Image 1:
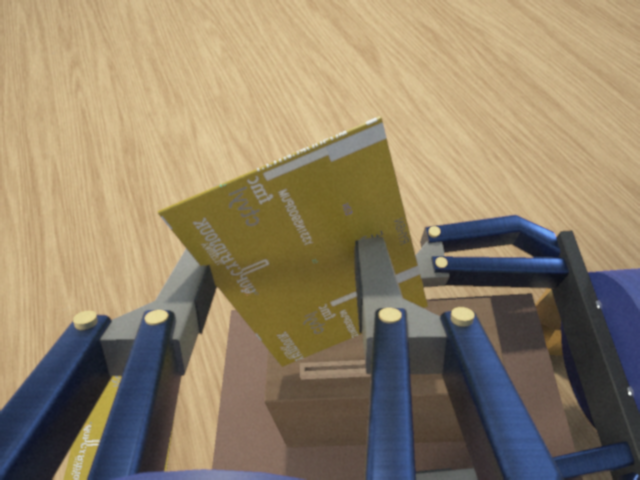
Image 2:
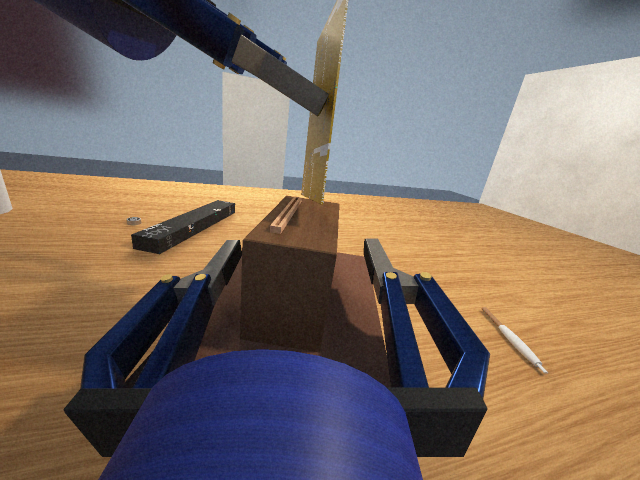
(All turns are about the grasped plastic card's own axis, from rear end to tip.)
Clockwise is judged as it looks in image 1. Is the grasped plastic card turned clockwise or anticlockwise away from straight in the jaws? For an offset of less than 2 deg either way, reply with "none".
Anticlockwise
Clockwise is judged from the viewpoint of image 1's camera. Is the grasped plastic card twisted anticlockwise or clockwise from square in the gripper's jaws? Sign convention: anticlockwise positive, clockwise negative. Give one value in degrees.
17
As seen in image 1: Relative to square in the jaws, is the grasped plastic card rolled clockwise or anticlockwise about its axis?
Anticlockwise
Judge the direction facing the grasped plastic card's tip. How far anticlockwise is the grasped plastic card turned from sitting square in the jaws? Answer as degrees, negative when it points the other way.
-17
